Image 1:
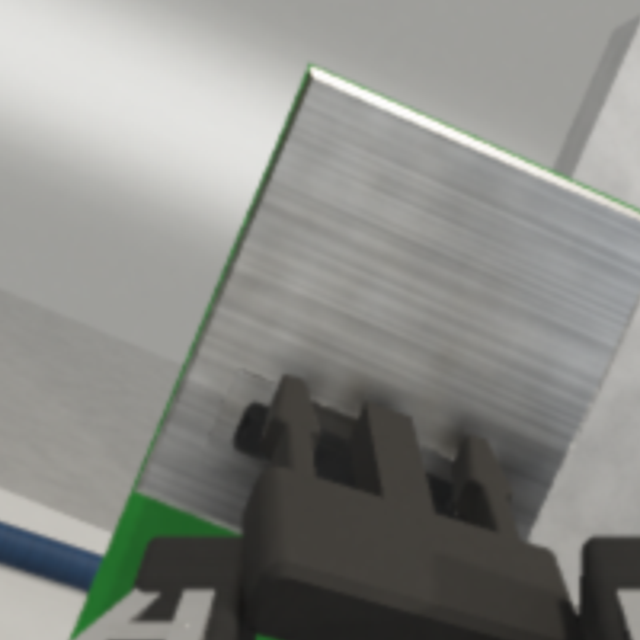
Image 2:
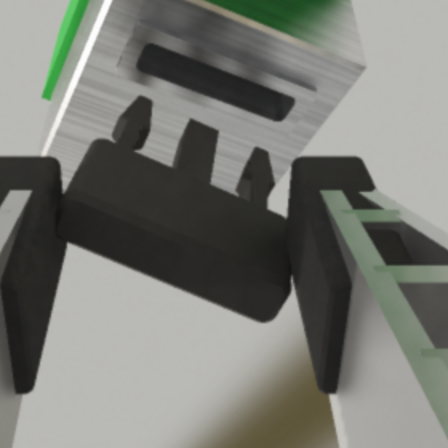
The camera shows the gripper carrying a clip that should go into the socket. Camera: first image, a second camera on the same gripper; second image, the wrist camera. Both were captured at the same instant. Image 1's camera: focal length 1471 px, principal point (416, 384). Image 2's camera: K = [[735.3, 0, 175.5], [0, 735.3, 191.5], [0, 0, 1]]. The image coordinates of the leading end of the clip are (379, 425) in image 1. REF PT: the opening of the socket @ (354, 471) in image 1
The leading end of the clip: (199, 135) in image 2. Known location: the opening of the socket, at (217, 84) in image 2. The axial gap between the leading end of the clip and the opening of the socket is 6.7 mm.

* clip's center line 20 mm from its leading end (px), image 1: (397, 513)
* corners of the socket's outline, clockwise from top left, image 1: (249, 398), (478, 494), (456, 542), (228, 448)
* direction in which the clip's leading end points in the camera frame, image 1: [-0.11, -0.44, 0.89]
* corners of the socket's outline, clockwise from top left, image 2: (147, 40), (298, 99), (281, 123), (133, 68)
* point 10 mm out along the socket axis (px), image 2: (217, 119)
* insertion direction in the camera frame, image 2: [0.04, -0.72, 0.70]
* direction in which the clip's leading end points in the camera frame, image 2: [0.11, -0.46, 0.88]
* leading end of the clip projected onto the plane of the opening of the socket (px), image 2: (199, 112)
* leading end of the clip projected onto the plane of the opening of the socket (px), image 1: (378, 416)
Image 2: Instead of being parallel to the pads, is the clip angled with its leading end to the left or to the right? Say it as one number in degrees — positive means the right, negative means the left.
7
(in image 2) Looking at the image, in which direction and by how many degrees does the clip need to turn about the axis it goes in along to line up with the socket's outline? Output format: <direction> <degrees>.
clockwise 2
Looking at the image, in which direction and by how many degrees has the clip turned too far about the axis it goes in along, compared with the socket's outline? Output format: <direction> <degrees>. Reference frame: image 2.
counterclockwise 2
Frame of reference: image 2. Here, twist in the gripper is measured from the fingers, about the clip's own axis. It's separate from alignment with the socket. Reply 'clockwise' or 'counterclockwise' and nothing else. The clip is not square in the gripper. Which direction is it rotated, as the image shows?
clockwise
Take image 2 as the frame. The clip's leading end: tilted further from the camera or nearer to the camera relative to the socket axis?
further
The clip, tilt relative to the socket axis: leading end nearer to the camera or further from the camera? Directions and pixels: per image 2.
further
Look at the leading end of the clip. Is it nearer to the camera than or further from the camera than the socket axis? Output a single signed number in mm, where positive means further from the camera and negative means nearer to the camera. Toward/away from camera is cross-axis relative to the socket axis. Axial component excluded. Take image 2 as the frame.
6.8
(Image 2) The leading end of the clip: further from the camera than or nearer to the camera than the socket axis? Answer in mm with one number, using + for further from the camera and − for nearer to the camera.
6.8
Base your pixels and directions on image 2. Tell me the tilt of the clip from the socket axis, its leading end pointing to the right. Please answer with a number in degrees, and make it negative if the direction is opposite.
4
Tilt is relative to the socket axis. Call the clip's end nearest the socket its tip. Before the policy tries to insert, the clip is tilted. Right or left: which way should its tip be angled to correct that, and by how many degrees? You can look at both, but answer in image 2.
Left, 4 degrees
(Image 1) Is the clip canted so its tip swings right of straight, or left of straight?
Left
